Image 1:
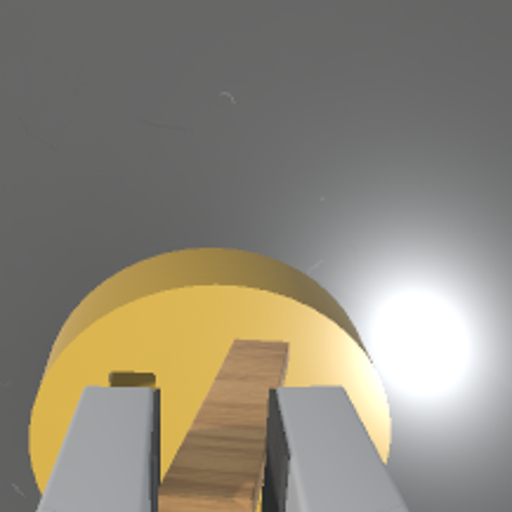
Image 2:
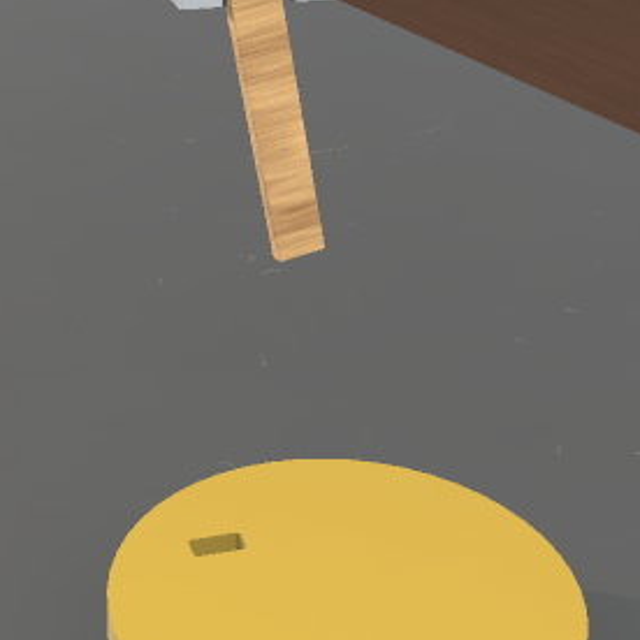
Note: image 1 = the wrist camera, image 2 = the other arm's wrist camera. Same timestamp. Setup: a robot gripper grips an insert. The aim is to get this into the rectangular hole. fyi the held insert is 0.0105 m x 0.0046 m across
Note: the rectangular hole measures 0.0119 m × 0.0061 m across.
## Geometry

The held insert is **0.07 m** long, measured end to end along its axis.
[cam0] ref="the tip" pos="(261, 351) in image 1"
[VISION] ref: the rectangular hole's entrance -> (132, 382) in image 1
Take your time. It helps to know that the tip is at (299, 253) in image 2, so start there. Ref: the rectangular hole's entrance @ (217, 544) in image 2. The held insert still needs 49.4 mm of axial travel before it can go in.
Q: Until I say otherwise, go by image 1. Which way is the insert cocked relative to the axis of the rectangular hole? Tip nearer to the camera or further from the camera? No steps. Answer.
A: Further
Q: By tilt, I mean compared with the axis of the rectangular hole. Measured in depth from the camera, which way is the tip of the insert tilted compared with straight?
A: Away from the camera
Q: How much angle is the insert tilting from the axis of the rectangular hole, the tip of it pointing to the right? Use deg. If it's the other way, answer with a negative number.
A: 10
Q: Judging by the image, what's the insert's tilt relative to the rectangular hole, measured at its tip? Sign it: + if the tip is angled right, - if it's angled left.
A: 10°
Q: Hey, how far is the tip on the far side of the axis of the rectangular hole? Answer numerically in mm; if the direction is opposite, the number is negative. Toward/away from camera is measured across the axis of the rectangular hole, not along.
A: -32.3
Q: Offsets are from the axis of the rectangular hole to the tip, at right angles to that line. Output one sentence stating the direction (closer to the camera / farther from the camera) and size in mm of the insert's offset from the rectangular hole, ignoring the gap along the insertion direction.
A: The insert is 32.3 mm closer to the camera.
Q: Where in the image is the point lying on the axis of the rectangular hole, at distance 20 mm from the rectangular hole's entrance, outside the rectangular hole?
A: (127, 422)
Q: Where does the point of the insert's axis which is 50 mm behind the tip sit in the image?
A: (227, 448)
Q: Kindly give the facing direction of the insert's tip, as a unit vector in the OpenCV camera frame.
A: [0.21, -0.04, 0.98]
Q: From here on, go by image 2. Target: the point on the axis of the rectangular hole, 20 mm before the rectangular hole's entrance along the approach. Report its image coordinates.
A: (220, 467)
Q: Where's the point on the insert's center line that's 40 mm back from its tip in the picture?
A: (264, 63)
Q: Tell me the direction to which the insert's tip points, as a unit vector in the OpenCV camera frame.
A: [0.22, 0.84, 0.49]
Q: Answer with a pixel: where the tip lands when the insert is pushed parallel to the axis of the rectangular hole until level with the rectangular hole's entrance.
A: (285, 445)
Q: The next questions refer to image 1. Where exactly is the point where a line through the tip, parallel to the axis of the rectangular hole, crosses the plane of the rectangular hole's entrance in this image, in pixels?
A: (242, 262)
